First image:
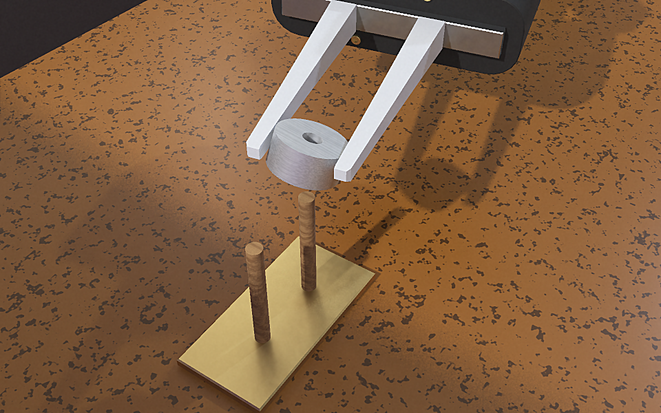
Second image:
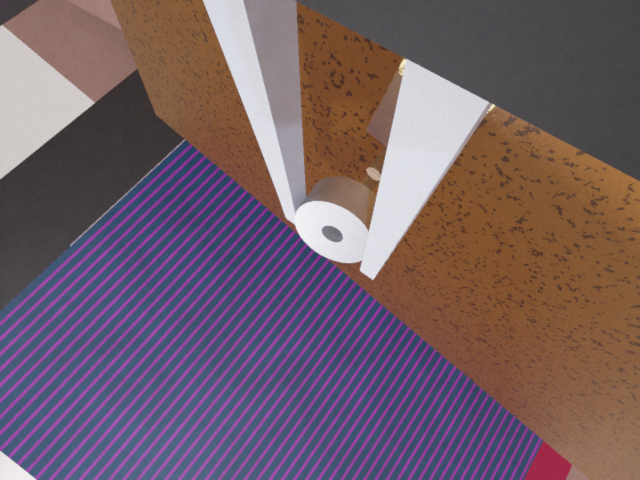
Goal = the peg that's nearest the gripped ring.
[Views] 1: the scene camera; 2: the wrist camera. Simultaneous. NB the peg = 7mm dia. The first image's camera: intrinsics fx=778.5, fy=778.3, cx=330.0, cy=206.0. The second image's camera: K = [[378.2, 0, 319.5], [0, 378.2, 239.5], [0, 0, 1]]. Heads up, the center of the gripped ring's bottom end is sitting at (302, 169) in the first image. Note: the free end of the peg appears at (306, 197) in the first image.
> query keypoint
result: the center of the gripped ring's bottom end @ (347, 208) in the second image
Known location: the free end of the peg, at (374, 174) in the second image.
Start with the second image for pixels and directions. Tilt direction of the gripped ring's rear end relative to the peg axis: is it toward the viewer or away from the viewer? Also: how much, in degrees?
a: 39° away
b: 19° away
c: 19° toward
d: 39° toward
c

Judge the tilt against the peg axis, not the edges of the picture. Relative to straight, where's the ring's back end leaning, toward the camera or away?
It's leaning toward the camera.

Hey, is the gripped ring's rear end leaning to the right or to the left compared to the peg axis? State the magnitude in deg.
7° right

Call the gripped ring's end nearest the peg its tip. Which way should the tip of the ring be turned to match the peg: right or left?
Right

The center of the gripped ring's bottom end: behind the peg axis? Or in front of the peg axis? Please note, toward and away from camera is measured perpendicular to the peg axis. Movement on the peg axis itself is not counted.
behind
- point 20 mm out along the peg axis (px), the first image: (305, 160)
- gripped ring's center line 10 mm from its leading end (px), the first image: (309, 148)
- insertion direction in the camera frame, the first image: [0.00, 0.73, 0.69]
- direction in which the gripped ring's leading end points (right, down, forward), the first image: [-0.29, 0.82, 0.50]
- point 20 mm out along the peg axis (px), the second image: (343, 210)
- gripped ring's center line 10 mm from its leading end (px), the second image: (337, 225)
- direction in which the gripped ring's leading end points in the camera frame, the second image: [0.42, -0.69, 0.59]
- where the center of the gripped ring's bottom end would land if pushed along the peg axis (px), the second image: (372, 177)
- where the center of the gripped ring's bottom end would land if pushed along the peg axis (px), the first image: (303, 201)

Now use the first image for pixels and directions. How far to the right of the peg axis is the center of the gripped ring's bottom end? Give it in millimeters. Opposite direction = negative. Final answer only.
-1.2

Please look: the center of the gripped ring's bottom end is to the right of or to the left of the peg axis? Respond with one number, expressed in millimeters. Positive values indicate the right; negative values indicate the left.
-1.2
